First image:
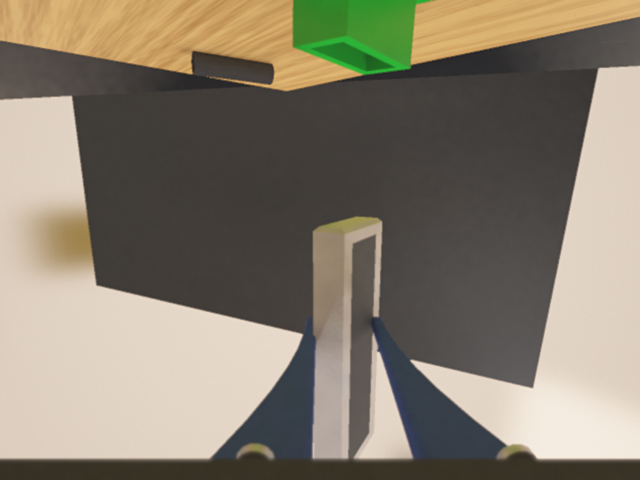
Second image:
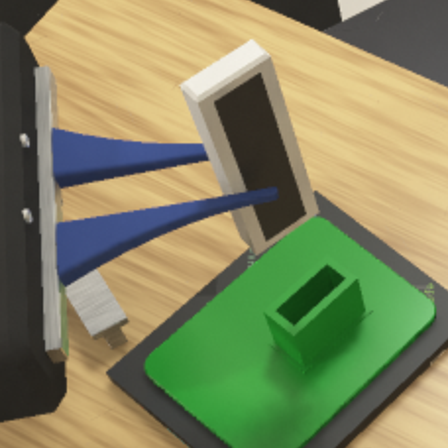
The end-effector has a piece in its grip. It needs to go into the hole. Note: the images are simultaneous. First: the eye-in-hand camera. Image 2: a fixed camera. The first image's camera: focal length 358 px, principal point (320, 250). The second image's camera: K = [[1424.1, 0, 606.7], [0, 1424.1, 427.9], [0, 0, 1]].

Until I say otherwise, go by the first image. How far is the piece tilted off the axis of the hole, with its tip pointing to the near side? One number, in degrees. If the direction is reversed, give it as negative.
-1
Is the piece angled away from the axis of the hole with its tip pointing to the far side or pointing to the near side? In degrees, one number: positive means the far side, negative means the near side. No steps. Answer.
1
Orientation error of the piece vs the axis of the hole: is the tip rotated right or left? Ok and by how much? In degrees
2° left
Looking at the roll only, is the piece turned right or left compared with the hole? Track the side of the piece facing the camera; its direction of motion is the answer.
Right
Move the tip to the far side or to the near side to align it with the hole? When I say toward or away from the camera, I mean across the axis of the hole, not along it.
Far side
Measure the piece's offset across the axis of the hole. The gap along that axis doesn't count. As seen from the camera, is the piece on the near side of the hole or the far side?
near
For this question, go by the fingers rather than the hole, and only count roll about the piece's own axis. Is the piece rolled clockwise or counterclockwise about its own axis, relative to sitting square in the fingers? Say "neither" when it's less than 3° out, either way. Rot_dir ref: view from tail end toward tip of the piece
Counterclockwise
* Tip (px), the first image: (350, 222)
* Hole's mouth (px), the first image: (356, 58)
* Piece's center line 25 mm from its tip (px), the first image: (349, 293)
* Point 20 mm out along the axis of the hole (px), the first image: (352, 127)
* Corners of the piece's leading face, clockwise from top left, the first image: (319, 226), (356, 216), (377, 218), (342, 228)
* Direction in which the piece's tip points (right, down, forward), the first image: [0.00, -0.98, -0.22]
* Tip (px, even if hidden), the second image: (281, 227)
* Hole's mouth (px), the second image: (310, 294)
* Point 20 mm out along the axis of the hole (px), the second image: (302, 268)
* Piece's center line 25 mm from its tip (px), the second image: (267, 188)
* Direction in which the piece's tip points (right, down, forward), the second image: [0.01, 0.47, 0.88]
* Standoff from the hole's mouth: 50.2 mm
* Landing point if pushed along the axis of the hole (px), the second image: (302, 294)
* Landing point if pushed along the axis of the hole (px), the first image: (359, 55)
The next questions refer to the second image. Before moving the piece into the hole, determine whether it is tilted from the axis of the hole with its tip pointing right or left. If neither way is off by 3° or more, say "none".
none
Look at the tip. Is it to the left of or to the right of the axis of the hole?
Left
